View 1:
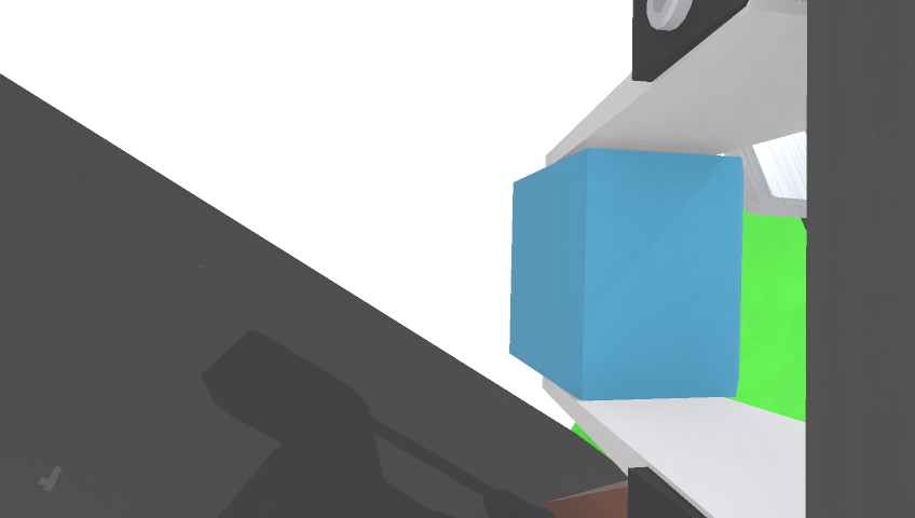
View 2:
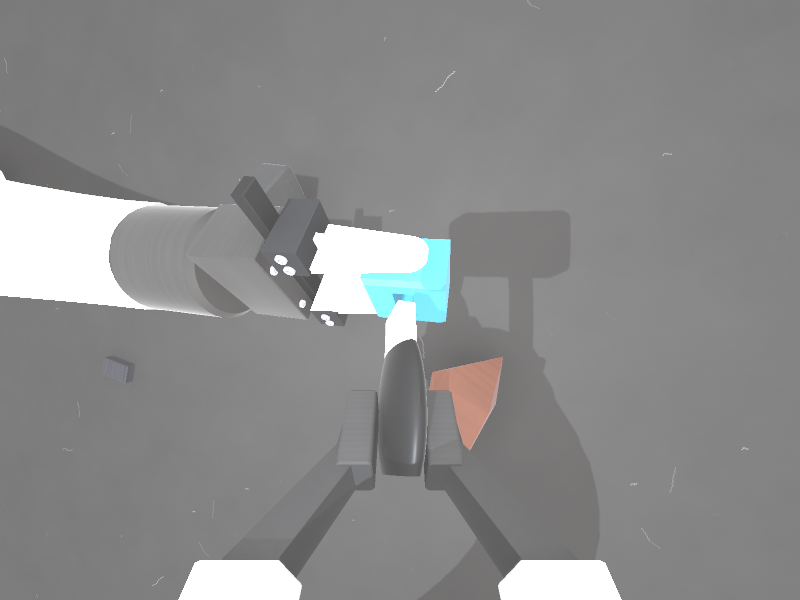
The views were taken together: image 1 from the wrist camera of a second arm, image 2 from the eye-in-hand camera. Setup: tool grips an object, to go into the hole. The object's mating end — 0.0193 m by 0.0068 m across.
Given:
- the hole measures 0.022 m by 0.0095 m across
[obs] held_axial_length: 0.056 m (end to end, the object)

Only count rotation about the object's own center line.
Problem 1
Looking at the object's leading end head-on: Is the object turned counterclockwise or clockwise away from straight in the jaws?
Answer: counterclockwise
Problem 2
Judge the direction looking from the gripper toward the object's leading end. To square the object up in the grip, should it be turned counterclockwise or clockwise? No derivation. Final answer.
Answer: counterclockwise
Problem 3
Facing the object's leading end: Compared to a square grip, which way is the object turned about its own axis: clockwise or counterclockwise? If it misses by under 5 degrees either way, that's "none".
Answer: counterclockwise
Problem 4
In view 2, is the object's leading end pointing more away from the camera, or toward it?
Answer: away
